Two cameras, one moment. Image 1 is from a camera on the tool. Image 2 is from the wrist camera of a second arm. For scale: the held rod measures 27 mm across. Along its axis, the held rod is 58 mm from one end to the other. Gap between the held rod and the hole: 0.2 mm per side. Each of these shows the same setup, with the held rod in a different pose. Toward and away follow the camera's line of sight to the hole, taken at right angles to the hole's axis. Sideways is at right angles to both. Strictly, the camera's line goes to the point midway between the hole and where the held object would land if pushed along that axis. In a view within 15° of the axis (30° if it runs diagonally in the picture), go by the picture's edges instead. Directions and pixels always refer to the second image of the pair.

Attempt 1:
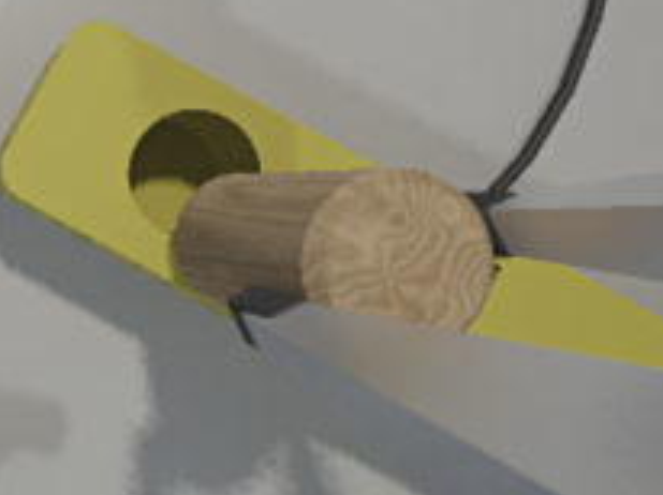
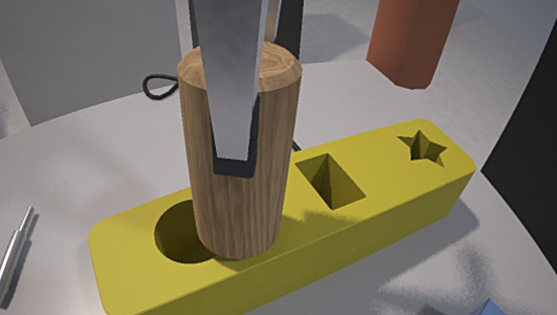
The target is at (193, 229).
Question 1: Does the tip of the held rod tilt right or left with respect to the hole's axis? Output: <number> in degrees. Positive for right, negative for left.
-2

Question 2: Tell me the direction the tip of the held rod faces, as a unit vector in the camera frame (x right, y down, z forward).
[-0.05, 0.59, 0.80]

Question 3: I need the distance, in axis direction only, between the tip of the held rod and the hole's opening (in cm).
0.24 cm

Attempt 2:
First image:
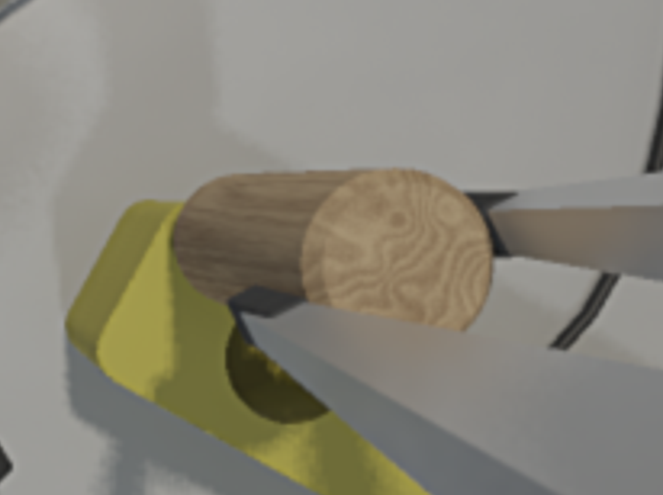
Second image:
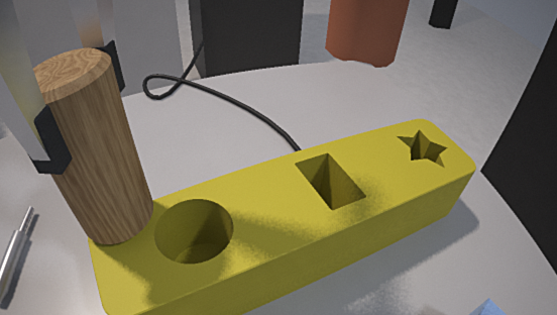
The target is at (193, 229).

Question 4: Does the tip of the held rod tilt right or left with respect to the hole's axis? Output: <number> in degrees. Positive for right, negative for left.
0

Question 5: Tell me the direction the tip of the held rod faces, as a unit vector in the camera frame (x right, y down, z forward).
[-0.01, 0.56, 0.83]

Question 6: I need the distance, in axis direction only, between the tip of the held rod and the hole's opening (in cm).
0.24 cm
